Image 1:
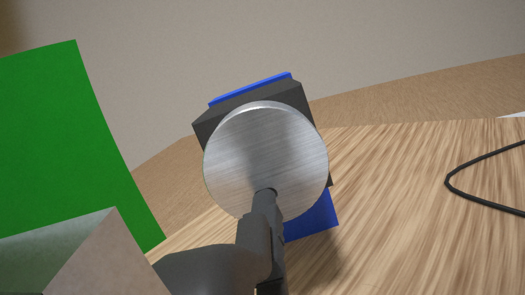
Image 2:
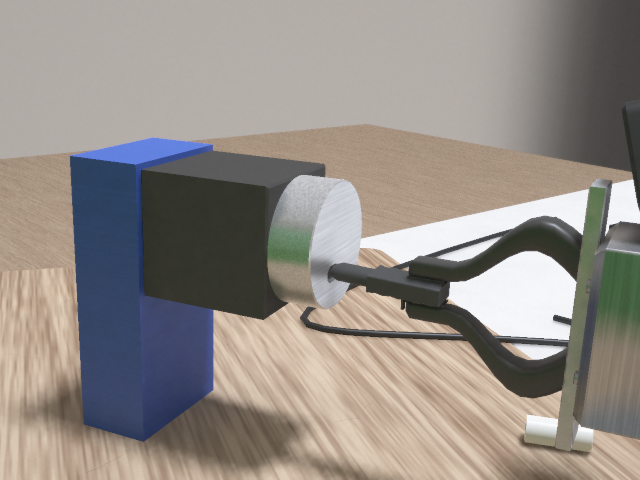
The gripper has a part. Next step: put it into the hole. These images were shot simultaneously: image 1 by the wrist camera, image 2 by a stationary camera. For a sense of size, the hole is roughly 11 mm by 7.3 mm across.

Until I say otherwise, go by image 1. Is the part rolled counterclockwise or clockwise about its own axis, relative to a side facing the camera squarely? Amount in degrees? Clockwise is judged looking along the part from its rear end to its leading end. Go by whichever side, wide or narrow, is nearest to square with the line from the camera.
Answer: 27° counterclockwise

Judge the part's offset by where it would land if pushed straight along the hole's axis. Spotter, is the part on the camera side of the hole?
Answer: Yes

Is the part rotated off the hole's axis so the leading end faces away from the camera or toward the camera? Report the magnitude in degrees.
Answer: 2° toward

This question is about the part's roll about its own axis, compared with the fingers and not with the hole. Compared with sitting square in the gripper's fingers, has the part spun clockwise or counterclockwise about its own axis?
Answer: Counterclockwise
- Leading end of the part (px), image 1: [264, 194]
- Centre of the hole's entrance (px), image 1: [265, 196]
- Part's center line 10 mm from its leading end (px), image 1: [263, 206]
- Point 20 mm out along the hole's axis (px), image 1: [266, 220]
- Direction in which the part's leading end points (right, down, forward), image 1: [0.03, -0.33, 0.94]
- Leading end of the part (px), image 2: [334, 270]
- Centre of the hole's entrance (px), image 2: [332, 273]
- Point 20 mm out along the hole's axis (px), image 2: [377, 281]
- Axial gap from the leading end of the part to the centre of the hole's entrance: 0.09 cm
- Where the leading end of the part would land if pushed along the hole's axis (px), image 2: [332, 269]
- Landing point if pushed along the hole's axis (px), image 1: [264, 193]
